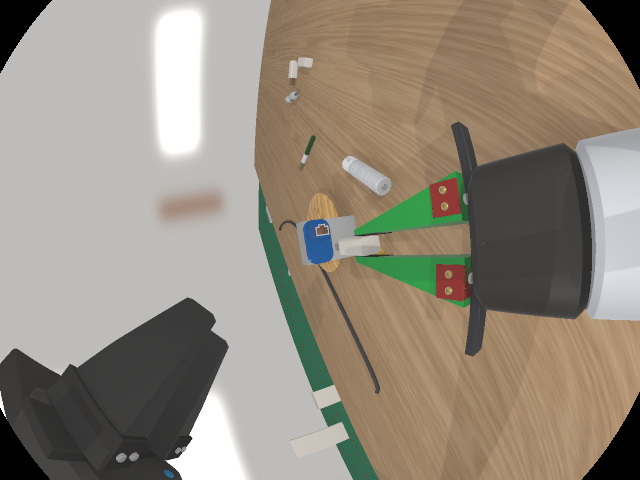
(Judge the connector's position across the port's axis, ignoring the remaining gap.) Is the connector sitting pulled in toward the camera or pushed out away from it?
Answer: Pushed out away from the camera, 9.1 mm.
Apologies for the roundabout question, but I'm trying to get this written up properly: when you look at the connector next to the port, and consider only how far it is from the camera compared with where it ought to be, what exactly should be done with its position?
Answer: Move it closer to the camera
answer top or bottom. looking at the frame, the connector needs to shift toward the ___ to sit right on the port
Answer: top
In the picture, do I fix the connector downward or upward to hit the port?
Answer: Fix it upward in the picture.
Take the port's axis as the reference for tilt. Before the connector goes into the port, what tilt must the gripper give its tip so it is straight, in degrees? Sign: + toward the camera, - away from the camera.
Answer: +2°
